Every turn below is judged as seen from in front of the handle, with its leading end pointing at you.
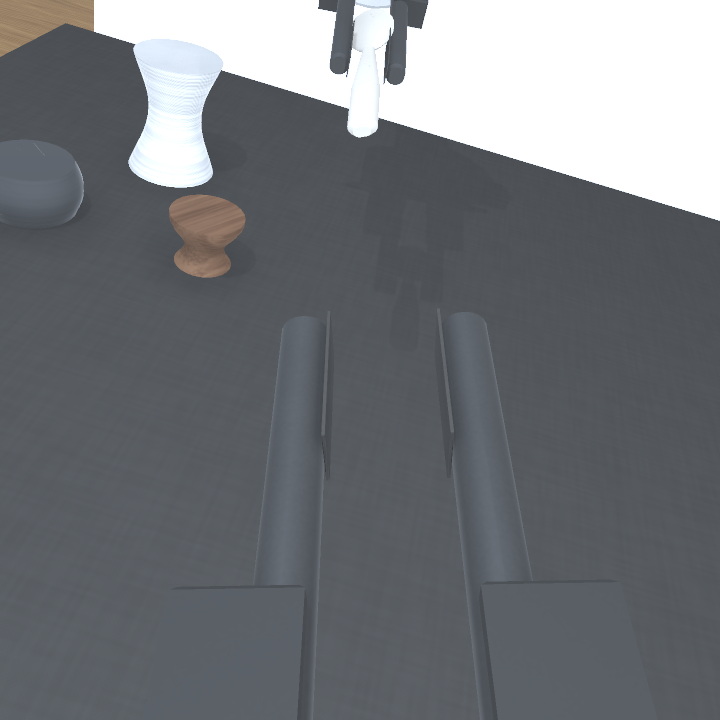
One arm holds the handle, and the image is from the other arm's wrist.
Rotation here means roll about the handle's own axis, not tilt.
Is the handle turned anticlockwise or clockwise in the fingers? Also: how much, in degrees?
22° anticlockwise
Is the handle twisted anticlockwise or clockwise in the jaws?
Anticlockwise
